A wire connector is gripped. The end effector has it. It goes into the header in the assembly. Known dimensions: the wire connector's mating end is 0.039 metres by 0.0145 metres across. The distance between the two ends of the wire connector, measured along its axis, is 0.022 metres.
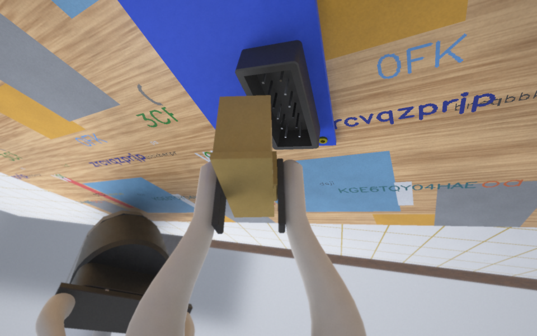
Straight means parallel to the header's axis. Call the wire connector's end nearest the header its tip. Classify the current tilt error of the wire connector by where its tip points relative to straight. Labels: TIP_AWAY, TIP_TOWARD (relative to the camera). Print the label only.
TIP_AWAY
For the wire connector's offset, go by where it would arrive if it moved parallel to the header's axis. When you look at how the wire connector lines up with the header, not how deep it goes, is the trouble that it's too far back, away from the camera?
Yes
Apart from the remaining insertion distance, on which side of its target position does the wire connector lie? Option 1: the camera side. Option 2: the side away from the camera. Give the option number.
2
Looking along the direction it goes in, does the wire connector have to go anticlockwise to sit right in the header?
Yes
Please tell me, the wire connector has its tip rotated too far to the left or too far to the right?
Too far to the left.
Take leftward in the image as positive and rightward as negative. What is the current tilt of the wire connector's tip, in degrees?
9°
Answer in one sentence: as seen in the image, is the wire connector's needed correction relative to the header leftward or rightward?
Its needed correction is rightward.
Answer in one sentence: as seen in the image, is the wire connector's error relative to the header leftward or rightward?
Its error is leftward.
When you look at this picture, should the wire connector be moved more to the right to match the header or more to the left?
right
